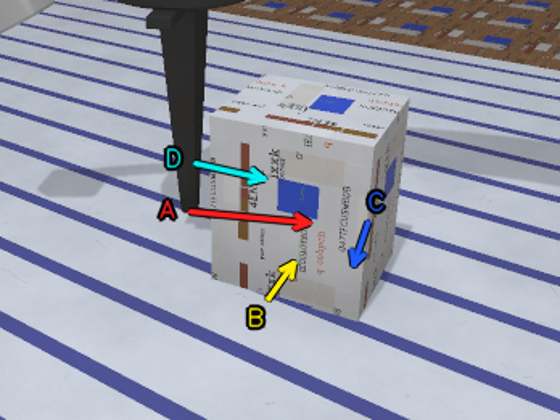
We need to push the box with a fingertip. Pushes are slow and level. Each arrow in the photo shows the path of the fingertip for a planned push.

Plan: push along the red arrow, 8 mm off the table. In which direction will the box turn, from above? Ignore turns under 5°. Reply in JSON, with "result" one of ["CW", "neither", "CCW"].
{"result": "CW"}
